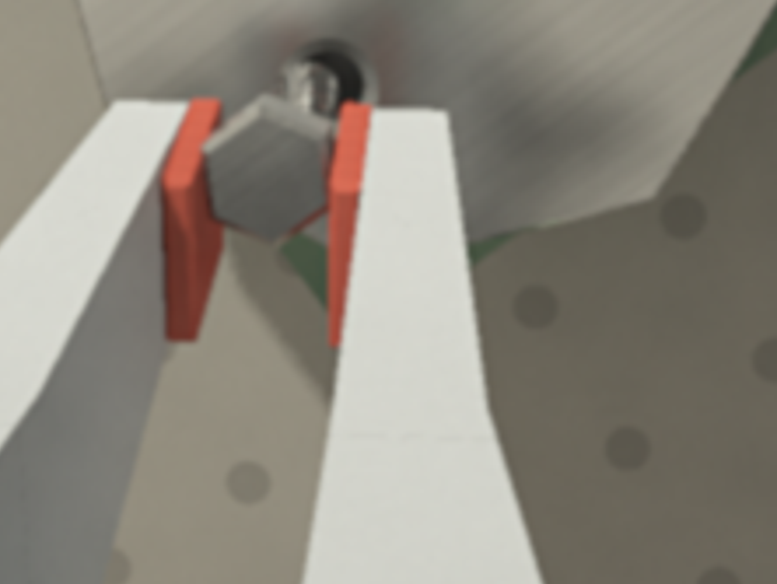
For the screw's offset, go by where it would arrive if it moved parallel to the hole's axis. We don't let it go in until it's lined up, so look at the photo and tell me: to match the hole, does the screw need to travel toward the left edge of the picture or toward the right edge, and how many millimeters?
Toward the right edge, 1.7 mm
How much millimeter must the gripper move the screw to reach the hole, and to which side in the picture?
1.7 mm to the right
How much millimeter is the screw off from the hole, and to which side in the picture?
1.7 mm to the left
